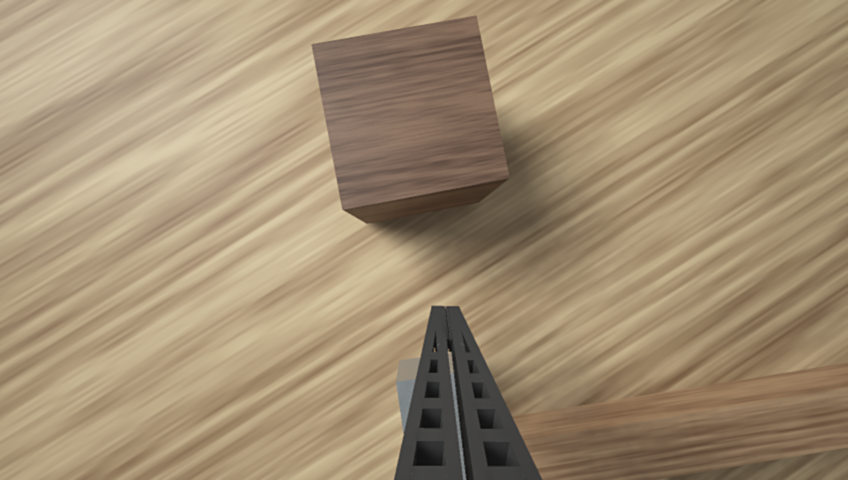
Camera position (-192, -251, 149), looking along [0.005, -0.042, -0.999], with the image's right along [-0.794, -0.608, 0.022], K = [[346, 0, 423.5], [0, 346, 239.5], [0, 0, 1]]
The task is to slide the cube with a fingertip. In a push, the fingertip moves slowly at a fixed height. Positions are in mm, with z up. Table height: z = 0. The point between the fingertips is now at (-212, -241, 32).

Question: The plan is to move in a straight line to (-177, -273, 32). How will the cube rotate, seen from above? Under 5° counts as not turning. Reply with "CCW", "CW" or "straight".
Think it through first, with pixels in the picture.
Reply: The push goes from (444, 311) to (420, 174).
In the picture, it goes mostly up.
The center of mass is at (411, 138). Projected to the push's height, it's at (411, 131).
The push's line passes through the center of mass.
Pushing up, through the center of mass, slides it with almost no turn.
Answer: straight
